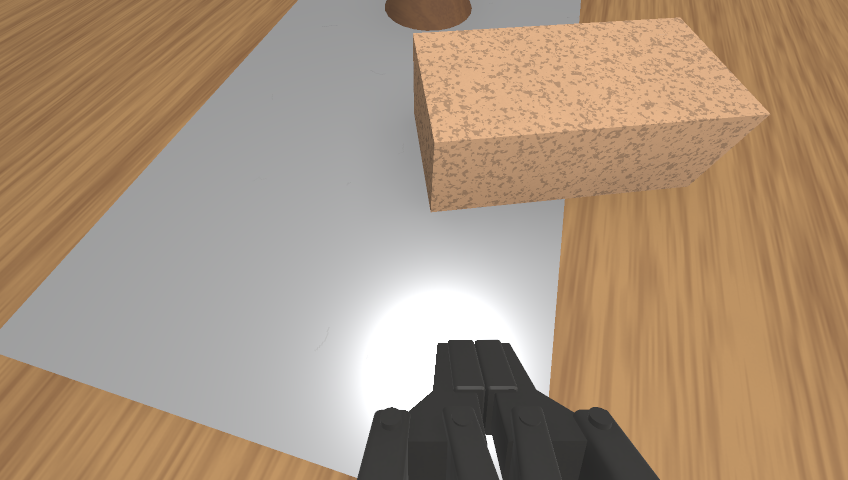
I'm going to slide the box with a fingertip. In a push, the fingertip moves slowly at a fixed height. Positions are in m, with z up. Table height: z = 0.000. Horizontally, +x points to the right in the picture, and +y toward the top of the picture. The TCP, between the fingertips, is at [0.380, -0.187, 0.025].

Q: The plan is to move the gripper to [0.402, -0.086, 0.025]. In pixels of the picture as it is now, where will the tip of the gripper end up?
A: [504, 127]

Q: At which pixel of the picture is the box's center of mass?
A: [556, 113]

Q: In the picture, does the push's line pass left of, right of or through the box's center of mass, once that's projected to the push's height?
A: Left of it

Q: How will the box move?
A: It slides, and turns clockwise by about 15° (seen from above).

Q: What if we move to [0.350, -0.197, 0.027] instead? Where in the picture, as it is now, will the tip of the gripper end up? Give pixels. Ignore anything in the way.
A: [370, 399]
